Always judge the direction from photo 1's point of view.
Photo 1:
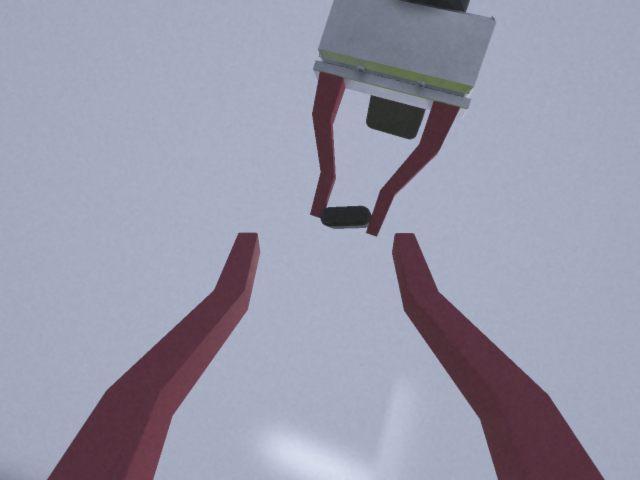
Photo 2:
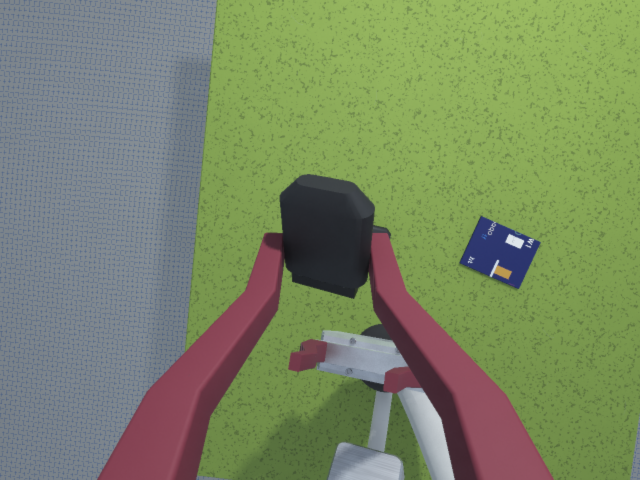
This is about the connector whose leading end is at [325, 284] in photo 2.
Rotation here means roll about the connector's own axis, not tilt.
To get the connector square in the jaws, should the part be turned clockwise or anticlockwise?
Clockwise

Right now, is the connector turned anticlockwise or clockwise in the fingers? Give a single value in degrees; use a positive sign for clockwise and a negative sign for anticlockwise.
-20
